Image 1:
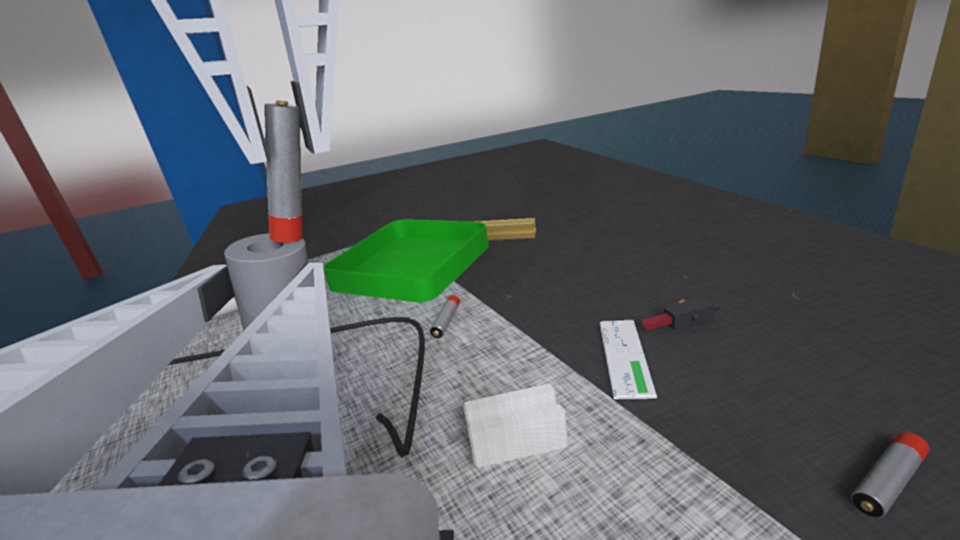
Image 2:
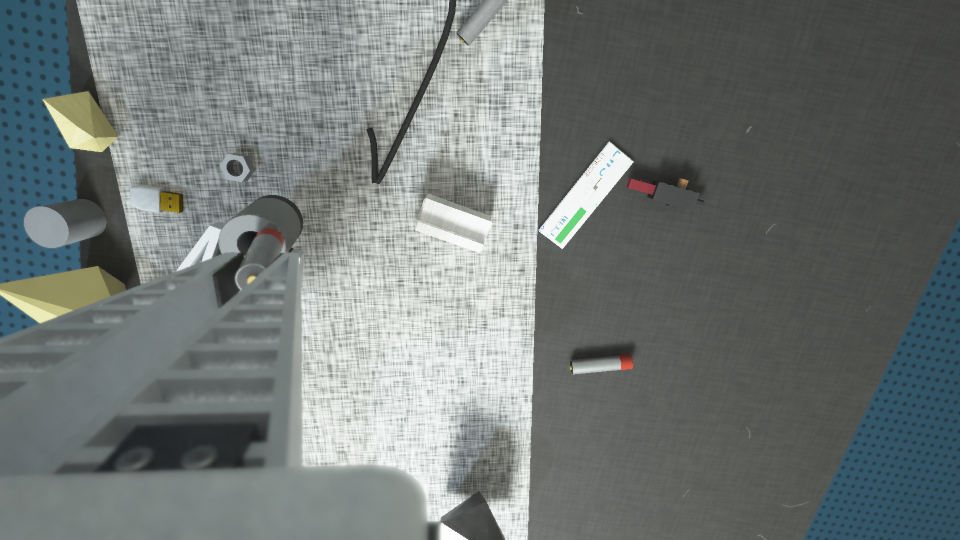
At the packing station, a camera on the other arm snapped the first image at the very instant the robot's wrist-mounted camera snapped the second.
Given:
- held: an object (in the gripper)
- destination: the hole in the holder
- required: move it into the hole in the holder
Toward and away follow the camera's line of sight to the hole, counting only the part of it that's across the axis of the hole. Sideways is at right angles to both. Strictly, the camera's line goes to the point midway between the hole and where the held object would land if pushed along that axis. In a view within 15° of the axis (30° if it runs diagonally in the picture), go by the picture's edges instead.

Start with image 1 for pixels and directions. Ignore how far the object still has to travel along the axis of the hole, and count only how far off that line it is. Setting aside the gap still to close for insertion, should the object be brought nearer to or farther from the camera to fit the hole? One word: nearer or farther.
nearer
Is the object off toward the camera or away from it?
away
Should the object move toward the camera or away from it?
toward
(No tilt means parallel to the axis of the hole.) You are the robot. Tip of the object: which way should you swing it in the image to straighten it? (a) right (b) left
a
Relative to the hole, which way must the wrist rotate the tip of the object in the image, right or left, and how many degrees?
Right, 7.5 degrees
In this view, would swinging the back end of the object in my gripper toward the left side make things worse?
No
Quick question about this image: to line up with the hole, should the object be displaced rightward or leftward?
It should be displaced leftward.
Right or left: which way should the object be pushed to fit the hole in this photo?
It should be pushed to the left.
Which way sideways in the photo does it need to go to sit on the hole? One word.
left
